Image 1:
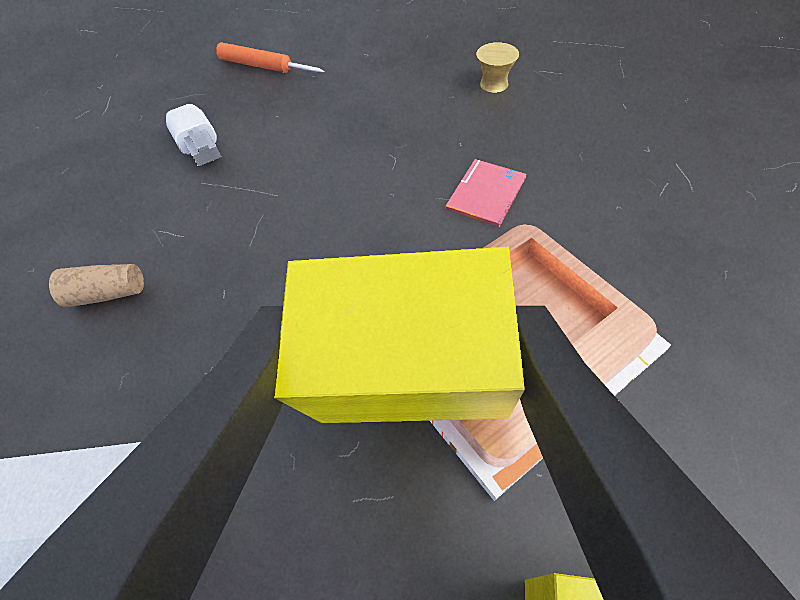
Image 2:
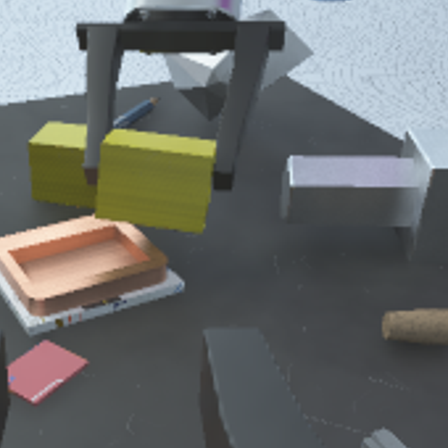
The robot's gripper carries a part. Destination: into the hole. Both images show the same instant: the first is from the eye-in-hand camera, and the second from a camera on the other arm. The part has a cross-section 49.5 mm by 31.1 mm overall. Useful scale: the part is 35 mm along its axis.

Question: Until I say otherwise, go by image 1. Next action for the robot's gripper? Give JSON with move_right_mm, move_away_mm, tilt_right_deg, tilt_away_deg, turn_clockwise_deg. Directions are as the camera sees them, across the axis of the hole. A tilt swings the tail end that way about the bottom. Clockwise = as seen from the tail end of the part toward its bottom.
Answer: {"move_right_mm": 27.1, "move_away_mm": 27.3, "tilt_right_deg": 2, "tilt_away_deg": 11, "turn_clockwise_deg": -37}
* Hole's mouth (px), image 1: [511, 315]
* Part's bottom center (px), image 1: [412, 363]
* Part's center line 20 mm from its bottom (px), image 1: [403, 341]
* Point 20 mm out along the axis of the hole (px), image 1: [521, 278]
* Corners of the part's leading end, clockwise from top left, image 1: [329, 316], [498, 307], [508, 418], [322, 423]
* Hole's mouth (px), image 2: [78, 255]
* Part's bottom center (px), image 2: [152, 216]
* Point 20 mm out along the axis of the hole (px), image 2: [76, 216]
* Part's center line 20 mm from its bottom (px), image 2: [157, 174]
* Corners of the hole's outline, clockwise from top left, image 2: [7, 251], [114, 224], [151, 259], [36, 290]
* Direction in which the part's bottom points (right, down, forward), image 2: [-0.08, 0.89, 0.45]
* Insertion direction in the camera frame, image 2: [0.02, 0.81, 0.58]
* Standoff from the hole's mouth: 0.0115 m
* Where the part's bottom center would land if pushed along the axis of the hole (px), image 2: [152, 237]
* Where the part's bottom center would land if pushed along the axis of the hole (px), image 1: [413, 380]
